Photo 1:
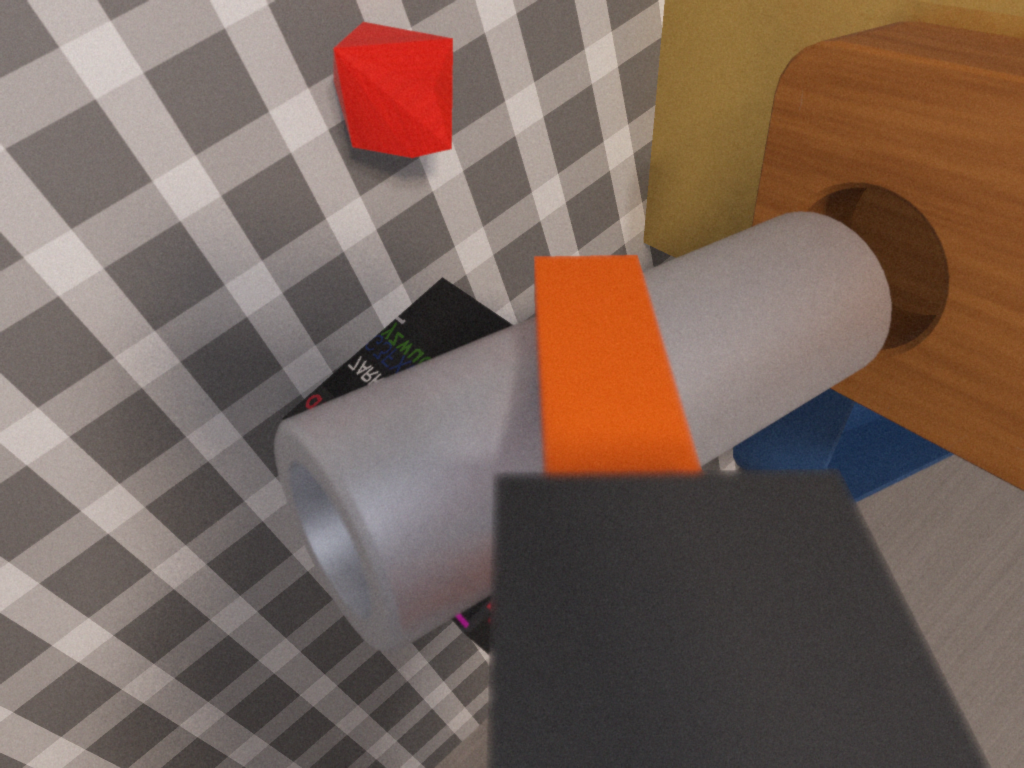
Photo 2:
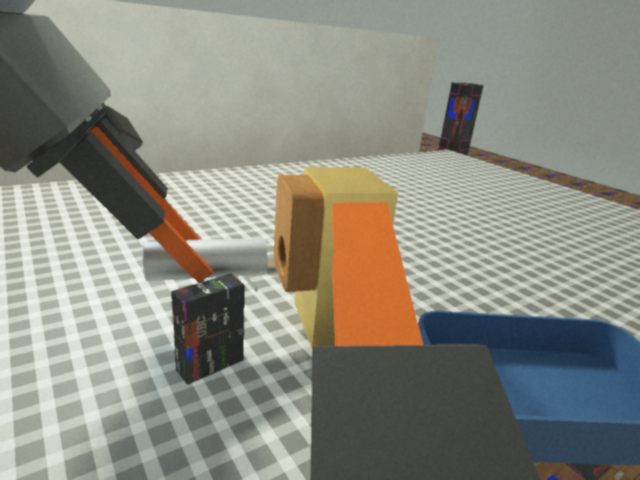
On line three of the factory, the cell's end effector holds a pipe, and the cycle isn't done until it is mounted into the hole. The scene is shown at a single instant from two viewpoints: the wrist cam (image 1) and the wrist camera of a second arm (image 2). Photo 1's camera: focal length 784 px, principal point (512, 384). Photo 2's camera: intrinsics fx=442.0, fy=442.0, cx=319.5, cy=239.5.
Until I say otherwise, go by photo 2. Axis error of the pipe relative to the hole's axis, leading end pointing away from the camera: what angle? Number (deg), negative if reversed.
0
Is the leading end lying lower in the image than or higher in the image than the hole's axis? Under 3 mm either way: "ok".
ok
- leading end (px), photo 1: (808, 297)
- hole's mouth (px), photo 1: (857, 273)
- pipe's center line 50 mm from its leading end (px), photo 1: (538, 434)
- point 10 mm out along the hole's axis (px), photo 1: (816, 293)
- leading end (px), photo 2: (264, 256)
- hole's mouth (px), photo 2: (281, 255)
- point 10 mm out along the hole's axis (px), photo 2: (267, 256)
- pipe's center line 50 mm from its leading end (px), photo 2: (188, 259)
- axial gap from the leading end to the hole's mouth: 11.8 mm
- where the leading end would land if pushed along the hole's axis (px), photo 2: (281, 255)
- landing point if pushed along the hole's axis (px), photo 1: (856, 273)
